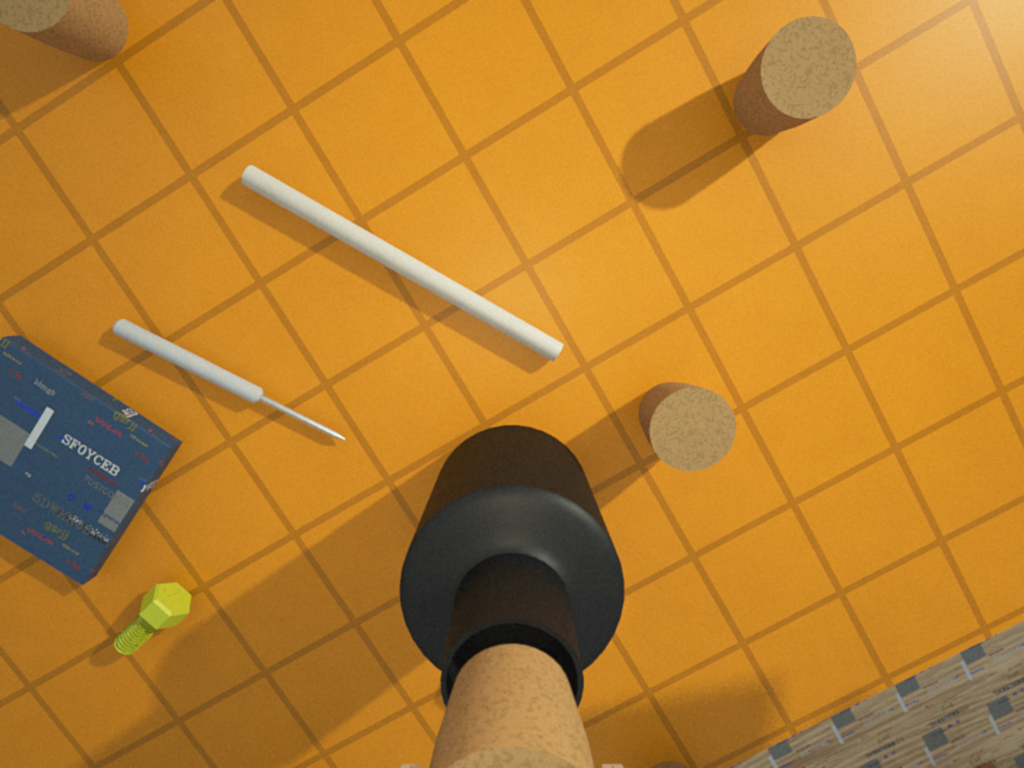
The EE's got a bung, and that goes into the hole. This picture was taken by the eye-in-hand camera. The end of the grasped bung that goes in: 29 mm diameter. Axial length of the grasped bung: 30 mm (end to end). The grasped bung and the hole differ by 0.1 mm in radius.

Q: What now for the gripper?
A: It's lined up and straight, so push it straight in.
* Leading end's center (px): (511, 698)
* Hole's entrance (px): (512, 683)
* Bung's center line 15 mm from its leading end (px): (511, 755)
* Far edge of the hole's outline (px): (512, 742)
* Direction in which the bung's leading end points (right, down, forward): [0.00, -0.16, 0.99]
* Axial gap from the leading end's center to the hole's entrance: 4.4 mm
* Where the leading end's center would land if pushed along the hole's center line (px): (511, 684)
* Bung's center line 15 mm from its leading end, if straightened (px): (511, 755)
